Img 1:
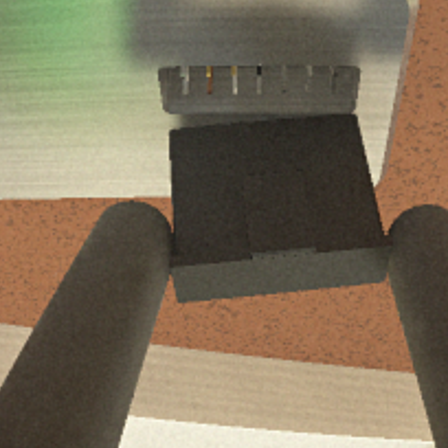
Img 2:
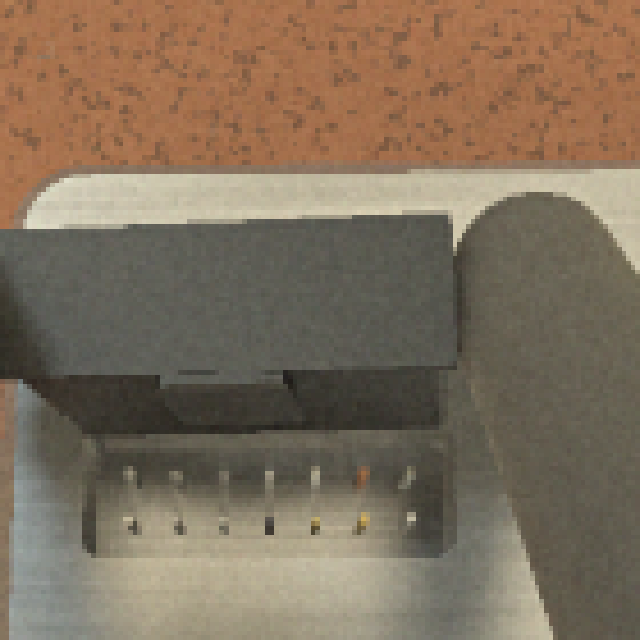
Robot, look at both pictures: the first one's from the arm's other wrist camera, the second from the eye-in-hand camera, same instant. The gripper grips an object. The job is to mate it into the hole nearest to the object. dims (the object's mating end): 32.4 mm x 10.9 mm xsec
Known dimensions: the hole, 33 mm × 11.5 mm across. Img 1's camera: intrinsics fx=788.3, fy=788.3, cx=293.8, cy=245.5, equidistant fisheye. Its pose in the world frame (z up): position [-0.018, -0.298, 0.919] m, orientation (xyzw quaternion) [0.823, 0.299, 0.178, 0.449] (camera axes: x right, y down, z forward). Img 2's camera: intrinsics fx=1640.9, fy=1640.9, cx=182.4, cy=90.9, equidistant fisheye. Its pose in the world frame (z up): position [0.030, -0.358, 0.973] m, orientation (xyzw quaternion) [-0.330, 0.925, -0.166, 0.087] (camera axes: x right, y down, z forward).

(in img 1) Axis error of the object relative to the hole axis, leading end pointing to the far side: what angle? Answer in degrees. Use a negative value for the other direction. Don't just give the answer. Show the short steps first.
Leading end at (263, 139)
20 mm back along its center line: (276, 235)
If it were straight, that would be at (263, 235)
The difference has a component of 0.5 px to the far side
At about 3.41 px/mm, that's 0.5 / 3.41 = 0.1 mm
Its tail end leans asin(0.1 / 20) = 0° that way
=> 0
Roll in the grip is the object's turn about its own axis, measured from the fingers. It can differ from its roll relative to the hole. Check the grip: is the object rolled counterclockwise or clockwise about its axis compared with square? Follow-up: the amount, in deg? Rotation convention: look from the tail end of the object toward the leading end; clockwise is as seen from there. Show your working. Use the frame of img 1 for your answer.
Across its leading end, its midline runs from (171, 148) to (354, 132)
Square in the fingers, that would run from (171, 148) to (354, 132)
So it's rolled about 0°
=> 0°
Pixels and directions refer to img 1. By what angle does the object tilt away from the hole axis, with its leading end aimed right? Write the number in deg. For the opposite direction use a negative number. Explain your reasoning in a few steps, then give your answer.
Leading end at (263, 139)
20 mm back along its center line: (276, 235)
If it were straight, that would be at (263, 235)
The difference has a component of 13.1 px right
At about 6.25 px/mm, that's 13.1 / 6.25 = 2.1 mm
Its tail end leans asin(2.1 / 20) = 6° that way, so its leading end points left
=> -6
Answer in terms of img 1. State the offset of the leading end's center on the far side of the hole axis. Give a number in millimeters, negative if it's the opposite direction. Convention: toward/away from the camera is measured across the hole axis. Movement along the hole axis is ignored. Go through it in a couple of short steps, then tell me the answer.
Leading end at (263, 139), hole at (259, 89)
Gap along the axis ≈ 1.9 mm
Pushed straight in, it lands at (263, 131)
Its miss has a component of 41.7 px to the far side
Scale that way ≈ 3.91 px/mm
Offset = 41.7 / 3.91 = 10.7 mm
=> 10.7
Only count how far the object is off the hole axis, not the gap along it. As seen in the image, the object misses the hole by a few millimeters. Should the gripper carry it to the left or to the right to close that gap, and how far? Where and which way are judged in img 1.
To the left, 0.8 mm
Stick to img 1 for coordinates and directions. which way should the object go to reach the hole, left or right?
left
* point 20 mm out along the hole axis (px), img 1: (258, 186)
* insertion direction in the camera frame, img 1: [-0.02, -0.85, 0.53]
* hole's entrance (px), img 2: (269, 494)
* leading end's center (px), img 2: (262, 373)
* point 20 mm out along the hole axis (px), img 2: (269, 461)
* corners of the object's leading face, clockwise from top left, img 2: (84, 319), (442, 306), (447, 427), (81, 436)
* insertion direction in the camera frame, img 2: [0.05, 0.36, 0.93]
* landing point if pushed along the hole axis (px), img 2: (262, 377)
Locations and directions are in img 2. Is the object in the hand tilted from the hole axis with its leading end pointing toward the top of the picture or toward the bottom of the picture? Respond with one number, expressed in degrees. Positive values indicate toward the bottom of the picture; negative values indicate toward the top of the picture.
0
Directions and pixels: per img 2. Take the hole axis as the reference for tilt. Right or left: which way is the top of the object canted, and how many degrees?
Left, 6 degrees
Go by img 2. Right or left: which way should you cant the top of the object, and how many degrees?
Right, 6 degrees
